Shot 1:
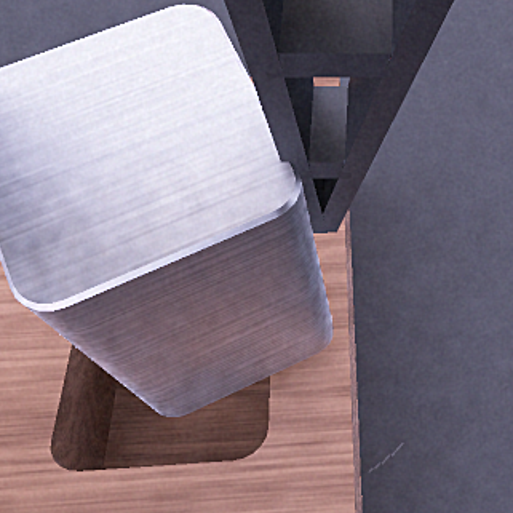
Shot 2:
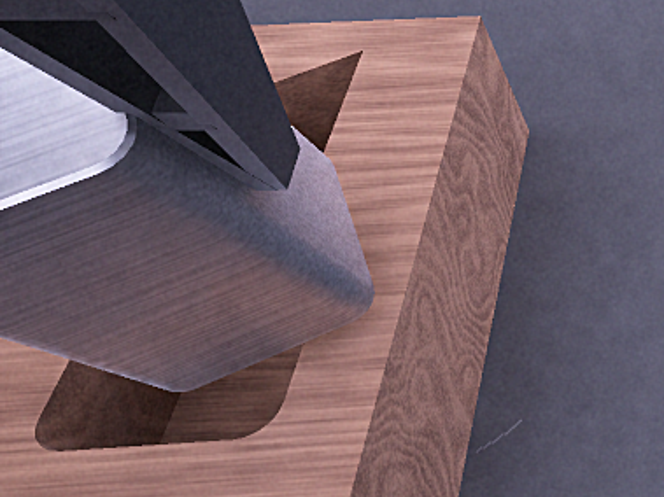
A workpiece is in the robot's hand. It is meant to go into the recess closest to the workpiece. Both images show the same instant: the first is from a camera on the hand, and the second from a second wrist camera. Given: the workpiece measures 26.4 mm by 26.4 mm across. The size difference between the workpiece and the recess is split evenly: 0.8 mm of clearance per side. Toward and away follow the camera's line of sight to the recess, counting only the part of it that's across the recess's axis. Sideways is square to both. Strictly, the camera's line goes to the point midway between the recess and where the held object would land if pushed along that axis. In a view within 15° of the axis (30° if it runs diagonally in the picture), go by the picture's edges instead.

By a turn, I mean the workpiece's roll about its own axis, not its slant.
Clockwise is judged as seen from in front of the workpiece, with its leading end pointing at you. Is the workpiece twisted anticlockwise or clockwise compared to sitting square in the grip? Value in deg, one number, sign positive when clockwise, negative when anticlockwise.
27
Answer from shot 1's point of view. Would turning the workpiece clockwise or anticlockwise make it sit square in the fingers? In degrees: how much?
Clockwise, 27°
